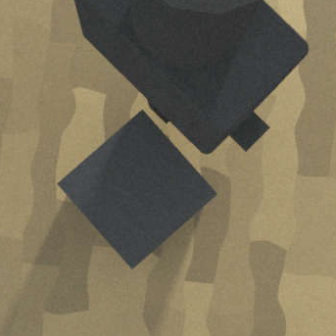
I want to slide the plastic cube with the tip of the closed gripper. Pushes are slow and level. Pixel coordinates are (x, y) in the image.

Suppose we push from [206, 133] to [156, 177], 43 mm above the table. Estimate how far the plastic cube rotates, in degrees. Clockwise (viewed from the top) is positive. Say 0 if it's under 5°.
0
